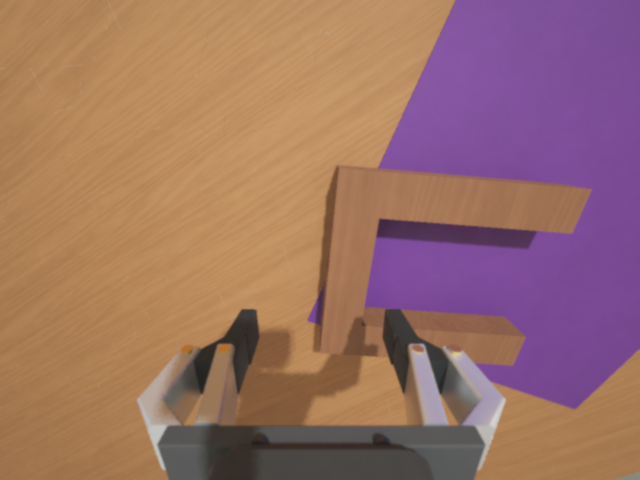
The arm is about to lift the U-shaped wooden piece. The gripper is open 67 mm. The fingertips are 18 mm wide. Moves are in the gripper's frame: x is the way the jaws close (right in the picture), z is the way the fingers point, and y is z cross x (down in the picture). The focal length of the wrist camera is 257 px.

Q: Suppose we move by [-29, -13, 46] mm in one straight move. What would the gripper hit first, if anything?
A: The U-shaped wooden piece

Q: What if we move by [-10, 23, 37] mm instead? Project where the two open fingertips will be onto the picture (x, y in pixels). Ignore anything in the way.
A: [259, 315] and [354, 315]

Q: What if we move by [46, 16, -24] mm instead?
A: [346, 385] and [489, 385]

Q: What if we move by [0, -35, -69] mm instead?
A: [178, 392] and [463, 392]

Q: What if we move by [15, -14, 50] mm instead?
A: [294, 260] and [390, 260]
